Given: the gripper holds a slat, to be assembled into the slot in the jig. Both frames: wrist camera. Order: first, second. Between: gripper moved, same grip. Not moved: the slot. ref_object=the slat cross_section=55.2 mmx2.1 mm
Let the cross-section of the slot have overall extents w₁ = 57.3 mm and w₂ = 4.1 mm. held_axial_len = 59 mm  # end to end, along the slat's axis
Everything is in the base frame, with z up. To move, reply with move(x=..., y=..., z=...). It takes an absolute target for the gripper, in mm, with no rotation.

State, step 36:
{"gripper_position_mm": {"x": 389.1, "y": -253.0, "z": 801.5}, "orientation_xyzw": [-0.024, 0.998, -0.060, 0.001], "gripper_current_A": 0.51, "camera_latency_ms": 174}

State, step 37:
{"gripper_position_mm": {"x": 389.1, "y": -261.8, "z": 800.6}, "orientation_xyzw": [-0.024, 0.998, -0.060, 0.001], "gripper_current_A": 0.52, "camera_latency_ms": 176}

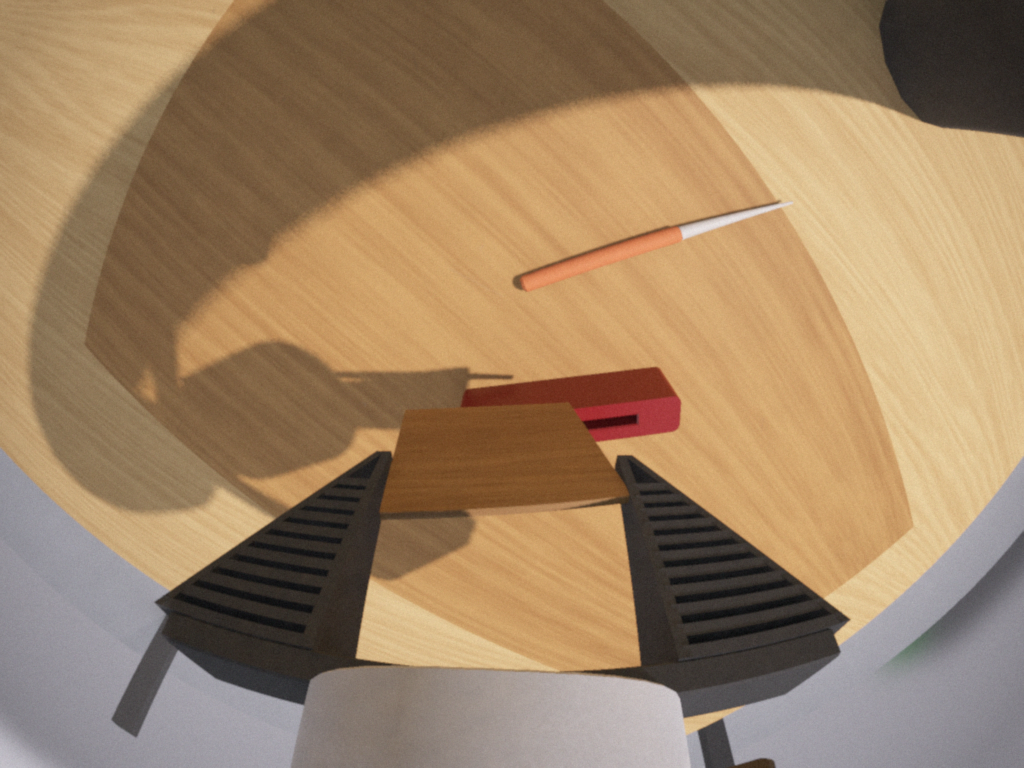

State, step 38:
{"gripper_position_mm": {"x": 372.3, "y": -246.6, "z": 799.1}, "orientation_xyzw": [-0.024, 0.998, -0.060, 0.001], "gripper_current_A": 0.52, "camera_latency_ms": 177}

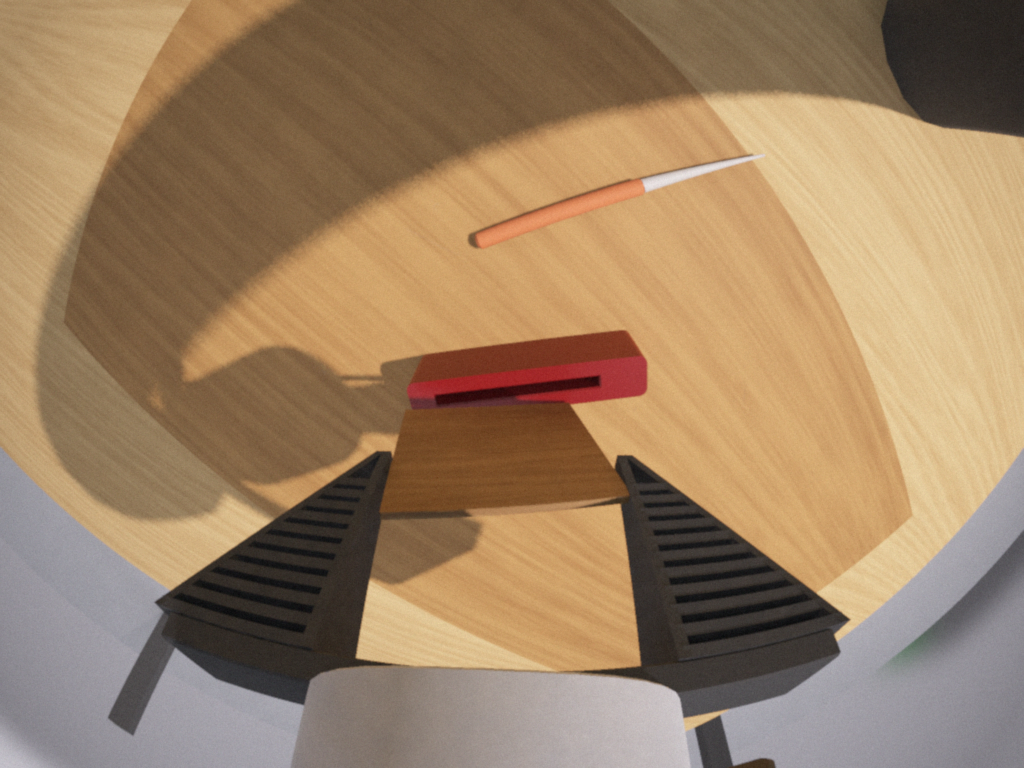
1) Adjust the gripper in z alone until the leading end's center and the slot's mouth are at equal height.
move(x=372.3, y=-246.6, z=793.7)
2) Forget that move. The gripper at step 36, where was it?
{"x": 389.1, "y": -253.0, "z": 801.5}
